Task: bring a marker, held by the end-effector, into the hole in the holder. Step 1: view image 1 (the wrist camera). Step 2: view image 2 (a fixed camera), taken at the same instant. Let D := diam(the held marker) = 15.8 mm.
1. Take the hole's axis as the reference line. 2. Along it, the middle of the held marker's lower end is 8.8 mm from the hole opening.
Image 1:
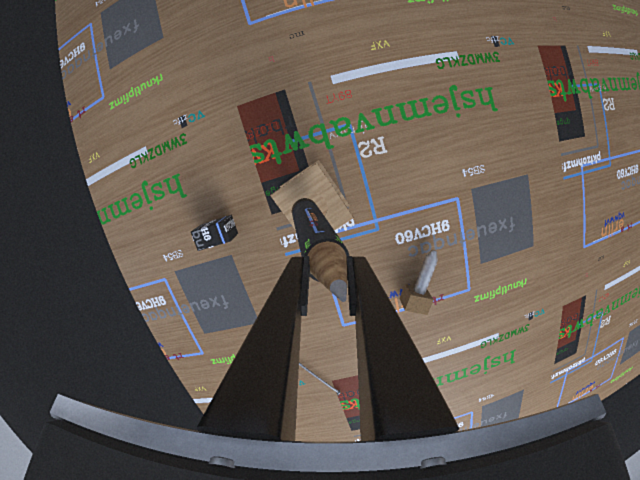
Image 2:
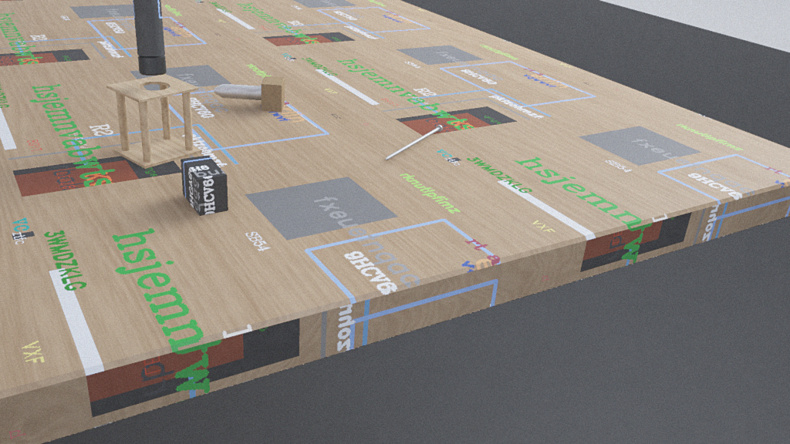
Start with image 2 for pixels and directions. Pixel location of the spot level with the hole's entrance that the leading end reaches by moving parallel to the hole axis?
[154, 88]
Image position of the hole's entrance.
[154, 85]
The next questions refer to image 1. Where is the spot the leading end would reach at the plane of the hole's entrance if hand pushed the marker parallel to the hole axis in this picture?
[305, 207]
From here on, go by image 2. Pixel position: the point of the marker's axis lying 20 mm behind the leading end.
[150, 40]
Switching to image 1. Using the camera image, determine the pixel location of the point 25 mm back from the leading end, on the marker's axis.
[308, 220]
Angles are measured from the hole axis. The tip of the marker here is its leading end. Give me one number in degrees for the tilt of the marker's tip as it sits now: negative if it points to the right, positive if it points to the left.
+9.0°
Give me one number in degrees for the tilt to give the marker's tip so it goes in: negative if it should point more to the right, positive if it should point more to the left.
-9.0°
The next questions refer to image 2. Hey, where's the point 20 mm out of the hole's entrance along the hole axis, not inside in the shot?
[151, 53]
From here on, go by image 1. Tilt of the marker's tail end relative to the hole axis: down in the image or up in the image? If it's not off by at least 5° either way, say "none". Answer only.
none
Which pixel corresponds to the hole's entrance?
[312, 208]
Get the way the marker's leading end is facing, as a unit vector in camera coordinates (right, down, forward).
[-0.13, -0.30, 0.95]
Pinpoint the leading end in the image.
[304, 210]
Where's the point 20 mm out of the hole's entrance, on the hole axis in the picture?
[311, 215]
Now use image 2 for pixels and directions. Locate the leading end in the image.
[153, 74]
